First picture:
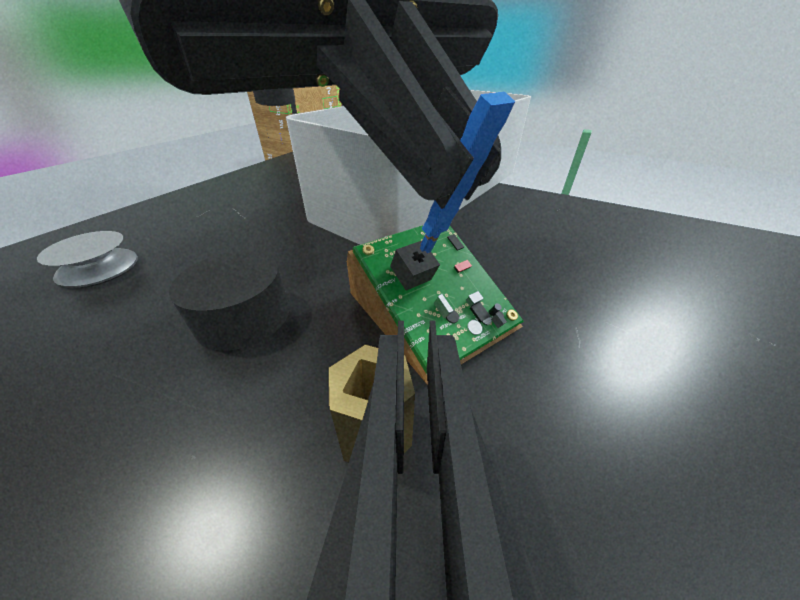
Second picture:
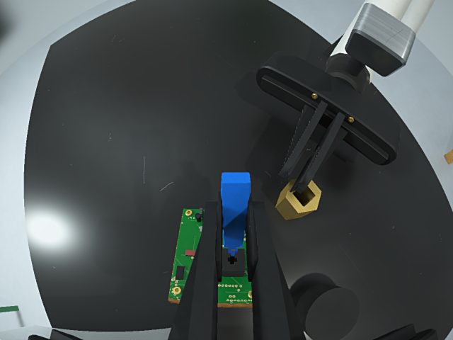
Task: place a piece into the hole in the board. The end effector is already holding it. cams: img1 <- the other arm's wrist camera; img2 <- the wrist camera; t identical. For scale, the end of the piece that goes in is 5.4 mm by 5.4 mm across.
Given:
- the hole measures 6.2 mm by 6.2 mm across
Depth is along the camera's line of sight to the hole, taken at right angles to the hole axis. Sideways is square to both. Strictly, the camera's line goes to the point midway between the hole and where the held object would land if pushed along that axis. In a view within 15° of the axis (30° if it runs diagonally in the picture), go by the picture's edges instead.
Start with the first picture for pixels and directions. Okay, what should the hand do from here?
Shift the piece 1.3 mm to the left and 1.1 mm further from the camera. Then guide it straight in.
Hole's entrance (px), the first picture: (418, 257)
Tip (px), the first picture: (425, 248)
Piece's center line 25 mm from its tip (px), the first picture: (445, 207)
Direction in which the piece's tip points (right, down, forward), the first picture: [-0.24, 0.50, 0.83]
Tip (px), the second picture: (232, 251)
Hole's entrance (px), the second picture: (232, 259)
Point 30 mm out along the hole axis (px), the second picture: (233, 239)
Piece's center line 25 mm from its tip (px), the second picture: (233, 232)
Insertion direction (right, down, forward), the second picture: [0.01, 0.71, 0.70]
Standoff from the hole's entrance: 8.7 mm
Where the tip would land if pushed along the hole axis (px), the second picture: (232, 257)
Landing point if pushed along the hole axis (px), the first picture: (420, 260)
